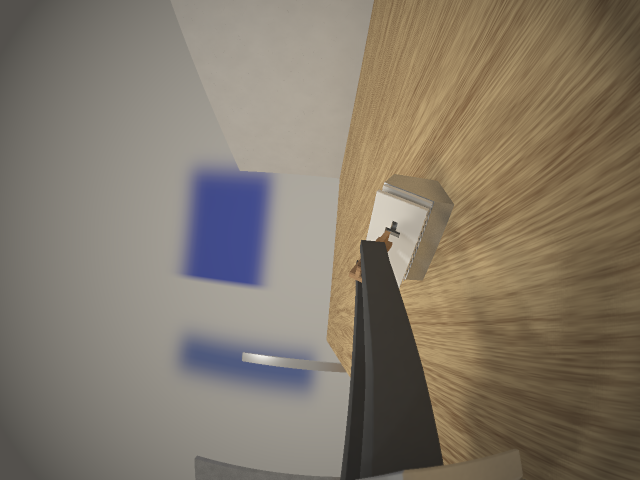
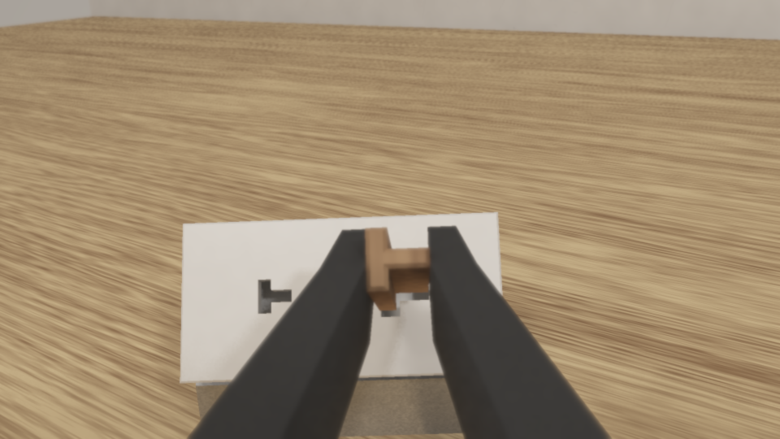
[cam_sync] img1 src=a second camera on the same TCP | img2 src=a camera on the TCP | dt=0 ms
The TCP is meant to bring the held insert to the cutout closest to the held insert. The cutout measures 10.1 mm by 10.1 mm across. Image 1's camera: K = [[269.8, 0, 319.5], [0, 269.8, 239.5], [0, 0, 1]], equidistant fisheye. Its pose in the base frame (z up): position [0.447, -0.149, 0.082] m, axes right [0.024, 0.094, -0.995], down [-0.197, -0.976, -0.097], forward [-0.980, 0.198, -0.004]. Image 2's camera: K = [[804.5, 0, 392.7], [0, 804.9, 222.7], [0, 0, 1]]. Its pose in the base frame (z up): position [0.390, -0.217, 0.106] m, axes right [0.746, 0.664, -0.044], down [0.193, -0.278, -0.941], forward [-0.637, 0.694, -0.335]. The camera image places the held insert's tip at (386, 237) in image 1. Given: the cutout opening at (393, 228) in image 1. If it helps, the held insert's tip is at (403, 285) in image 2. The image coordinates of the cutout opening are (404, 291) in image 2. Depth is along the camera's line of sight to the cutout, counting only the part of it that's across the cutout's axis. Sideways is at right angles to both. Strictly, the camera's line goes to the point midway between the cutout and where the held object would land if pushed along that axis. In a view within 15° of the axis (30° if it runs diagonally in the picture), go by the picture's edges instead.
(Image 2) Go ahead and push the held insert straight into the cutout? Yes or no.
Yes. It's lined up and straight, so slide it straight in.
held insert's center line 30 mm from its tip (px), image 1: (365, 265)
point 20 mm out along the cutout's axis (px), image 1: (381, 244)
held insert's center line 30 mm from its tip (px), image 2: (399, 265)
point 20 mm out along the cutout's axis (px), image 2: (402, 280)
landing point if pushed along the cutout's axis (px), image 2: (404, 291)
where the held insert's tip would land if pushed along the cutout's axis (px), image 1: (393, 228)

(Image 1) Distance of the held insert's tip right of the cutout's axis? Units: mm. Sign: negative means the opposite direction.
0.0

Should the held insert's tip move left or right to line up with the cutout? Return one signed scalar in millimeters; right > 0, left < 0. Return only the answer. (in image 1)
0.0
